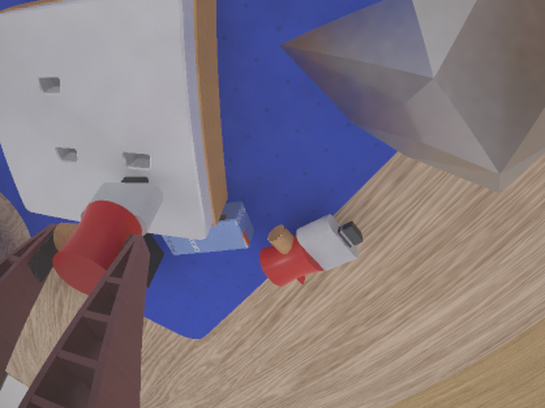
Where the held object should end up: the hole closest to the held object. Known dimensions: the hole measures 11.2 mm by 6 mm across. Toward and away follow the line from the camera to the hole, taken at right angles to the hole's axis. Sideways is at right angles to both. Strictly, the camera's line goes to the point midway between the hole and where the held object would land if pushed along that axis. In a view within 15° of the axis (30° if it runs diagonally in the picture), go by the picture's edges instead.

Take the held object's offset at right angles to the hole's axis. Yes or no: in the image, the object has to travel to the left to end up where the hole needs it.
Yes
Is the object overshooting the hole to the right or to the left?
right
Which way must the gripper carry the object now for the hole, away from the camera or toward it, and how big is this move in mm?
Toward the camera, 8 mm.
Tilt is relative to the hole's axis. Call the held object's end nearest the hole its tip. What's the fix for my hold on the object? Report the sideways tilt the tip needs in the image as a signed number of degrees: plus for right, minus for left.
3°
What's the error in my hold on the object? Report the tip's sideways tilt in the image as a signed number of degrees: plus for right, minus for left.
-3°
